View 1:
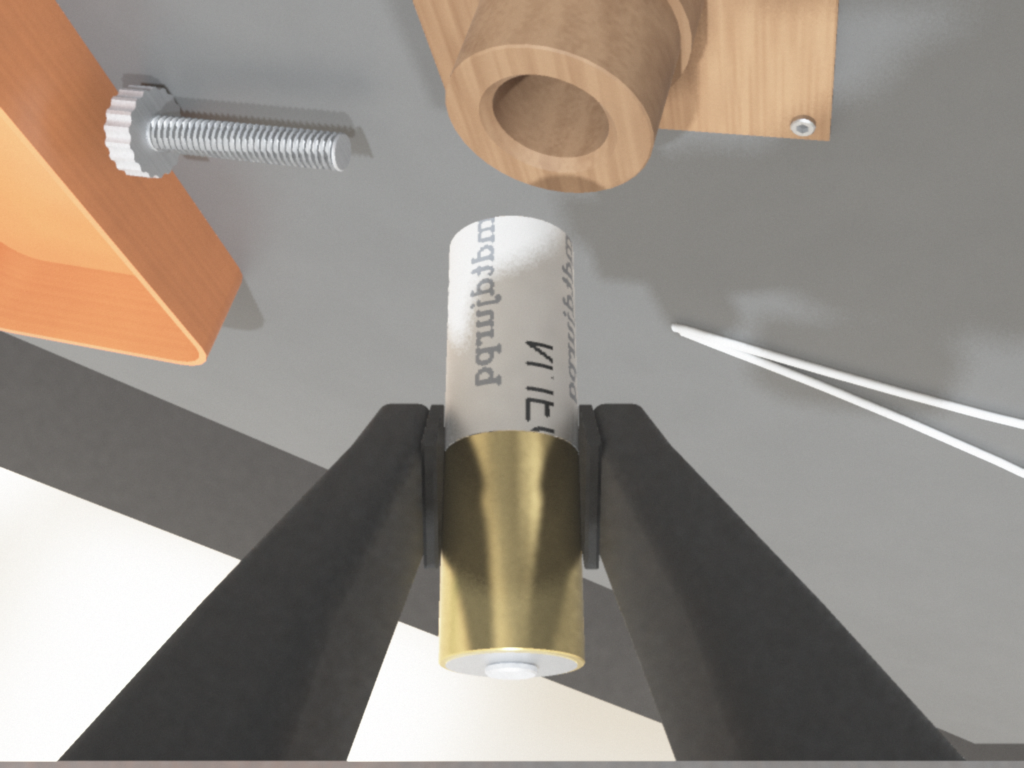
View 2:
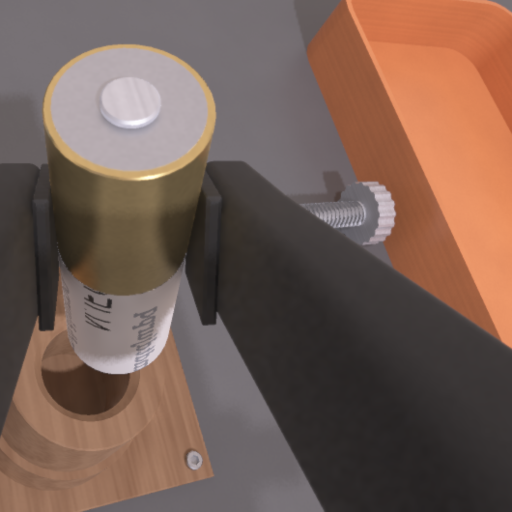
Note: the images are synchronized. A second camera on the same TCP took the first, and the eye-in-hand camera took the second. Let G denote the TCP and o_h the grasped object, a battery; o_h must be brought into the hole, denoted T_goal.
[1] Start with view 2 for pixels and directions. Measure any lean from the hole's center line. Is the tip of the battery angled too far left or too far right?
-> Too far right
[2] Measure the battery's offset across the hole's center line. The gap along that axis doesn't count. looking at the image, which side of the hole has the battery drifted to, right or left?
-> left
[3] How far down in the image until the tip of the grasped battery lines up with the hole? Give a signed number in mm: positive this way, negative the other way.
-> 0
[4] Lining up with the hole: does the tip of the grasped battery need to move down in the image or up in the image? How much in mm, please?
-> 0 mm
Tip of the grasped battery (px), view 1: (511, 249)
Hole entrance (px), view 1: (547, 126)
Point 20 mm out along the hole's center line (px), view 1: (517, 214)
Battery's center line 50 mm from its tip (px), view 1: (511, 531)
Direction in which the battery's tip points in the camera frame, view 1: [0.00, -0.90, 0.43]
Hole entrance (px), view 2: (88, 366)
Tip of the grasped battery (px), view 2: (118, 325)
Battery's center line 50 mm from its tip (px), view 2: (125, 195)
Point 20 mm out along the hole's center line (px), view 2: (112, 337)
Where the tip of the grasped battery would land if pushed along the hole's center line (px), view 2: (84, 367)
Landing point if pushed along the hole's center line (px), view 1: (552, 126)
